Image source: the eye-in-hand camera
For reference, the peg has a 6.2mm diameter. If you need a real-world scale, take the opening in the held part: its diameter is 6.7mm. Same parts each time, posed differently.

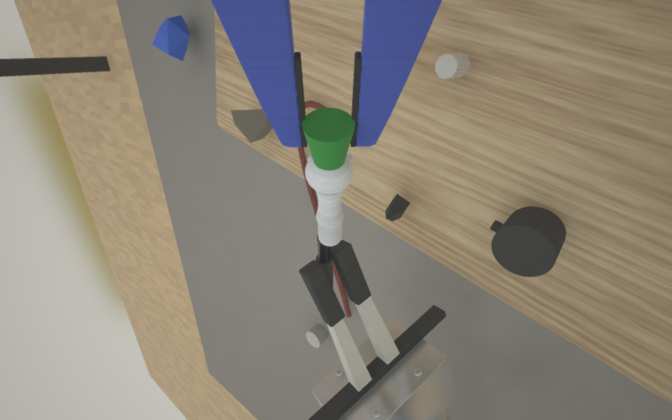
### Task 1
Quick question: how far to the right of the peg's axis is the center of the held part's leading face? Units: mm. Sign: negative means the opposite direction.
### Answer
+3.1
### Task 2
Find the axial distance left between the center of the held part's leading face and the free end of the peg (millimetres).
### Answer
0.7

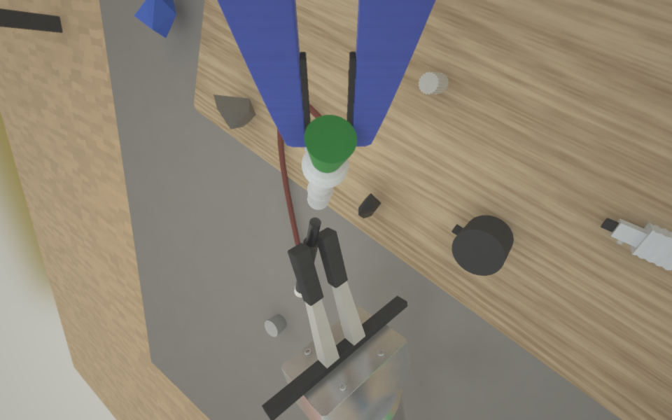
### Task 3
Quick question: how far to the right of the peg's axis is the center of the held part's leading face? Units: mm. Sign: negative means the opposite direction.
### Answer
-0.9
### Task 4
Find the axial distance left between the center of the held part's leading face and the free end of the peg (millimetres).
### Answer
13.0

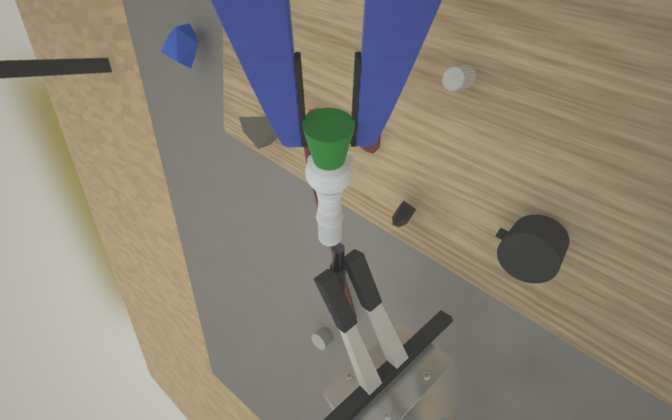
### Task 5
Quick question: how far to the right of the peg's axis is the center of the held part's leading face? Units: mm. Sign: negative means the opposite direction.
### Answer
-4.1
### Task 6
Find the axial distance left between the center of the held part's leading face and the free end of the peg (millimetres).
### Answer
9.6
